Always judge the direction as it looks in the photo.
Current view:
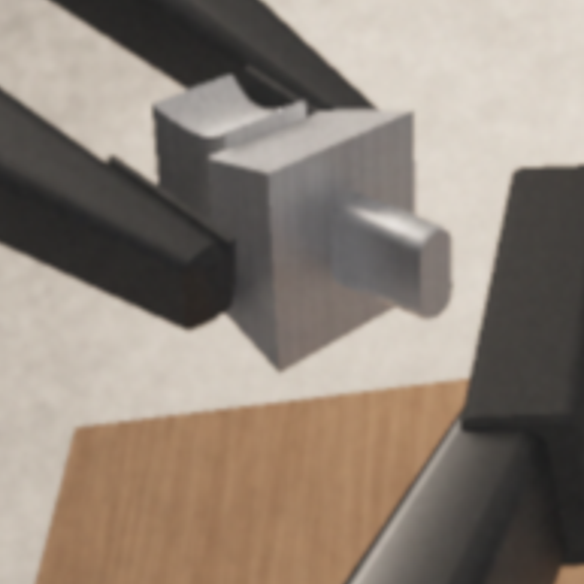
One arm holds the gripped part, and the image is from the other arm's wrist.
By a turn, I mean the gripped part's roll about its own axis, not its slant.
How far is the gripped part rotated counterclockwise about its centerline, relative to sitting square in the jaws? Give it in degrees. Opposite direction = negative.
-12.9
